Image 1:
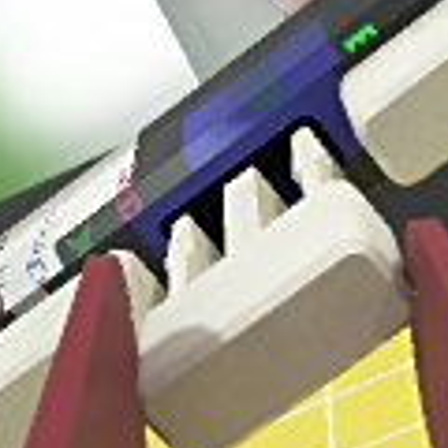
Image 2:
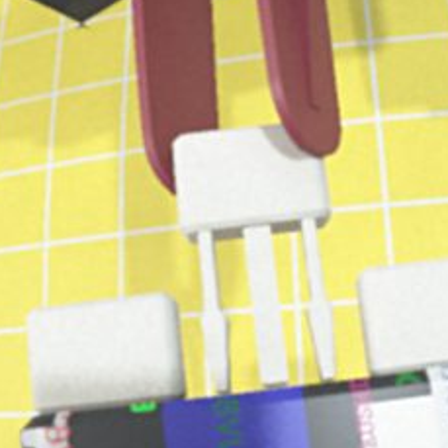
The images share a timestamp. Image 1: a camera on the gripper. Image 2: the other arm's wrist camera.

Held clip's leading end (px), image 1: x=257, y=198
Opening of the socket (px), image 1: x=252, y=194
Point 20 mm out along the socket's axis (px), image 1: x=258, y=255
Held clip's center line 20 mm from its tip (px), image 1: x=263, y=259
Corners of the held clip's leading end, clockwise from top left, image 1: x=172, y=224, x=305, y=124, x=342, y=170, x=210, y=268
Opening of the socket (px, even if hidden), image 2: x=278, y=389
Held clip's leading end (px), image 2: x=275, y=385
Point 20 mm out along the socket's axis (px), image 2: x=264, y=272
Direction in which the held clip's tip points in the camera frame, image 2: [0.13, 0.98, -0.14]
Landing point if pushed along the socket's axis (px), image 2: x=276, y=390
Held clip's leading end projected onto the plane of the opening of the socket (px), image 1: x=256, y=196
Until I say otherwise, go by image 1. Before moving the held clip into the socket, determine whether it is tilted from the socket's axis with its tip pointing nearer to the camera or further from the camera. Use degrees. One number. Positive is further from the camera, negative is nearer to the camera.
0
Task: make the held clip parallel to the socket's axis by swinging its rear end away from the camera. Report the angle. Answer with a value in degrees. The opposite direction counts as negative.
0
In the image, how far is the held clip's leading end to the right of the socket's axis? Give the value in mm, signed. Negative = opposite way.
+1
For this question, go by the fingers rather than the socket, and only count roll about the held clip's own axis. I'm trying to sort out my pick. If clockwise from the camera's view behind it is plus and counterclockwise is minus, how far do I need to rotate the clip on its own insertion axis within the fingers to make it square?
32°
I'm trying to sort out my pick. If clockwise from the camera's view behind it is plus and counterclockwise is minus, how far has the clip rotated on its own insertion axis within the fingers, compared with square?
-32°
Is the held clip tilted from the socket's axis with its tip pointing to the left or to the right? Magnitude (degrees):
0°
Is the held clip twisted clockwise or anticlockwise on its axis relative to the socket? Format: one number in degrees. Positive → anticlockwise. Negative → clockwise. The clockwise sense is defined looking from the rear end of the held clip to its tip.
0
